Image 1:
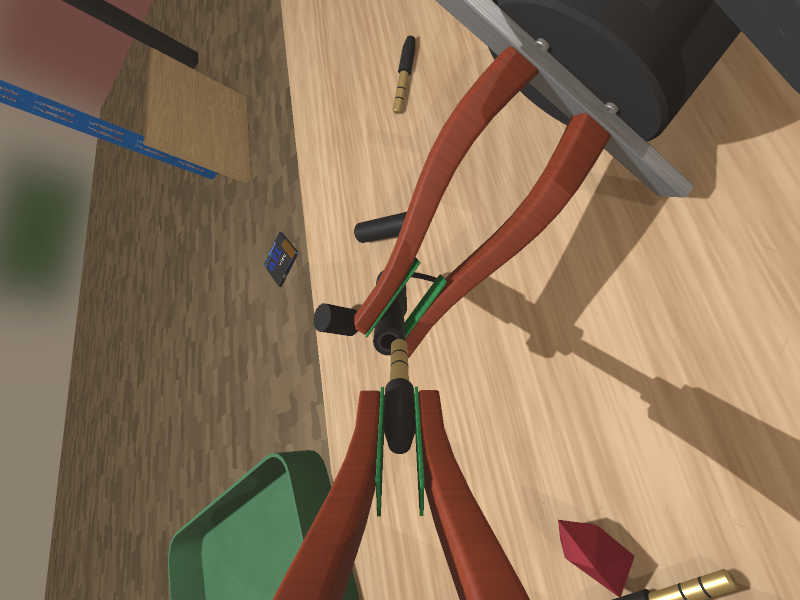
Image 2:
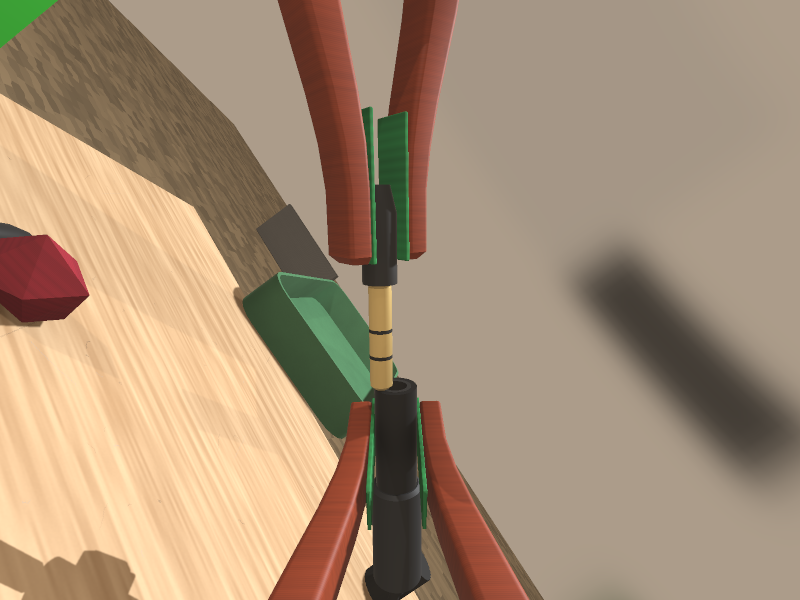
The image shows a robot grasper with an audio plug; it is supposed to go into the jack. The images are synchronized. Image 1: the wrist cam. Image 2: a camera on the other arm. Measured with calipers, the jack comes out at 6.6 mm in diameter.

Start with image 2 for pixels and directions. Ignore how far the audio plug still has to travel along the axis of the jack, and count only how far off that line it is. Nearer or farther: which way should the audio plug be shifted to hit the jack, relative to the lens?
Farther
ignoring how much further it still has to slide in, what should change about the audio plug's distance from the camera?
make it farther
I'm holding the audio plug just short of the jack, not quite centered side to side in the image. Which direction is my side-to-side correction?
Rightward.
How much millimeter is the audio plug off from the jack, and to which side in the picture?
4.0 mm to the left
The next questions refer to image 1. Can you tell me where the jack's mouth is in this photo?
[389, 341]
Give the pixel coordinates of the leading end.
[399, 345]
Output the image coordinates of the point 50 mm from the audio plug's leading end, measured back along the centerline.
[399, 431]
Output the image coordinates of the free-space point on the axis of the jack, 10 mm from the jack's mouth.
[388, 355]
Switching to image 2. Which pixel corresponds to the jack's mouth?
[395, 385]
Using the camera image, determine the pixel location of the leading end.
[381, 387]
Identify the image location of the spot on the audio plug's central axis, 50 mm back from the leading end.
[378, 207]
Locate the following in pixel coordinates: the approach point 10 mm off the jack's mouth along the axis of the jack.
[395, 352]
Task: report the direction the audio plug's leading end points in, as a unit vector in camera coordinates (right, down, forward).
[0.01, 0.98, 0.22]
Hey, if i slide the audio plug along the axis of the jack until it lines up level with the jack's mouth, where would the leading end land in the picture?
[381, 387]
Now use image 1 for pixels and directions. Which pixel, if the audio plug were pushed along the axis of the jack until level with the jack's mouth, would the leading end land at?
[399, 344]
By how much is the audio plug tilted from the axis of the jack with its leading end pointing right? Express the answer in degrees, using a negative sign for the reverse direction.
0
